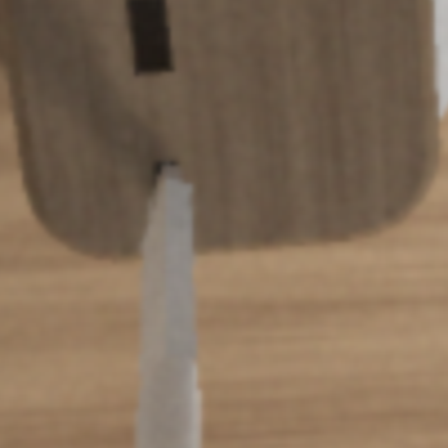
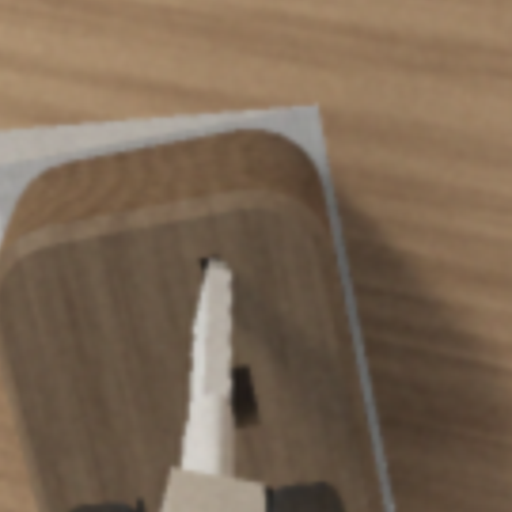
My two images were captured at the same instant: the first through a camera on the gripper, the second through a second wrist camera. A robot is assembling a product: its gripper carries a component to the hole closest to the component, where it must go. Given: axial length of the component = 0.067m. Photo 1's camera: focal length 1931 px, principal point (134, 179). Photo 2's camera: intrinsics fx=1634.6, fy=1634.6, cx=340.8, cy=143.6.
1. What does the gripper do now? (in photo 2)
Twist the component 24° counterclockwise, as seen from its back end. Then guide it straight in.
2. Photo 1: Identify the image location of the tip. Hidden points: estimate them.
(166, 183)
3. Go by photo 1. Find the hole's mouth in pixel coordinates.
(167, 183)
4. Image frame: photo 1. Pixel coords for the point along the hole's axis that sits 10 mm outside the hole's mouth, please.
(167, 231)
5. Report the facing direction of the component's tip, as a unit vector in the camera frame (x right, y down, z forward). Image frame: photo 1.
[0.01, -0.43, 0.90]
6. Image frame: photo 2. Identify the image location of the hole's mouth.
(212, 276)
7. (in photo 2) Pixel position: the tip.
(213, 277)
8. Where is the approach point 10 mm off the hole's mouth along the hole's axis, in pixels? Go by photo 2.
(211, 310)
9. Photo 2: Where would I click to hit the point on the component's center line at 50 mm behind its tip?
(205, 499)
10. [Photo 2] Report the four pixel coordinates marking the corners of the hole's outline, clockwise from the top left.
(199, 258), (218, 255), (226, 292), (207, 296)
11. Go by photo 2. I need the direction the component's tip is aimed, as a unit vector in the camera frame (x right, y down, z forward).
[-0.06, -0.29, 0.95]
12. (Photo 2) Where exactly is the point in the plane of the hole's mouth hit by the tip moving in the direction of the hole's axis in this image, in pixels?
(213, 276)
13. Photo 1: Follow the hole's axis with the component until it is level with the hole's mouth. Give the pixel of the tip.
(166, 182)
